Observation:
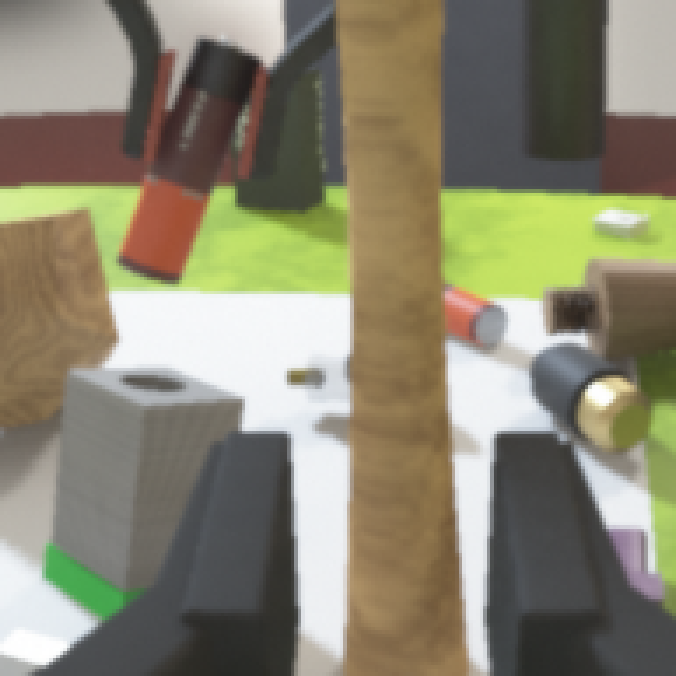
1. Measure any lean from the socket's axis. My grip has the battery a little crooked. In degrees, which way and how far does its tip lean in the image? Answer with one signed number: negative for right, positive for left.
11.9°

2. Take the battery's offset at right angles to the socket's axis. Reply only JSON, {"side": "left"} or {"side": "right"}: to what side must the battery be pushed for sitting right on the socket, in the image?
{"side": "right"}

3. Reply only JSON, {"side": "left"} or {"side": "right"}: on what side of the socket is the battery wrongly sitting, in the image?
{"side": "left"}

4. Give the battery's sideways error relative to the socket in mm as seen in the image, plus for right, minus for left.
-4.0 mm
